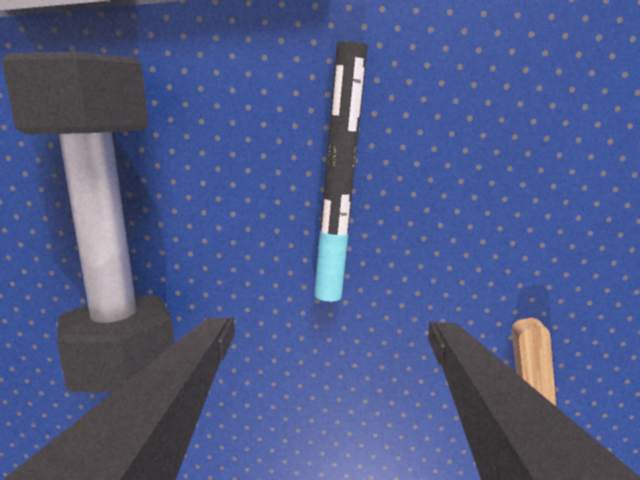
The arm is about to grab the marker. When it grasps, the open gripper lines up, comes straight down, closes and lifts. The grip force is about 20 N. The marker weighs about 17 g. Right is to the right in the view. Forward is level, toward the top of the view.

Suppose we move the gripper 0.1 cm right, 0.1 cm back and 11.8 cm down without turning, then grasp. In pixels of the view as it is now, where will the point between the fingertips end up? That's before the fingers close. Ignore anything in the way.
(334, 235)

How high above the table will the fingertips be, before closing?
0.8 cm

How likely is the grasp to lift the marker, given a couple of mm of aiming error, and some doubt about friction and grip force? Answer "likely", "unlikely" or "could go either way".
likely

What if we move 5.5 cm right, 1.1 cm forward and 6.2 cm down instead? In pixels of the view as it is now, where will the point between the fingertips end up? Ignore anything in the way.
(456, 242)

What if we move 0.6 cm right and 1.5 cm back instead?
(349, 368)
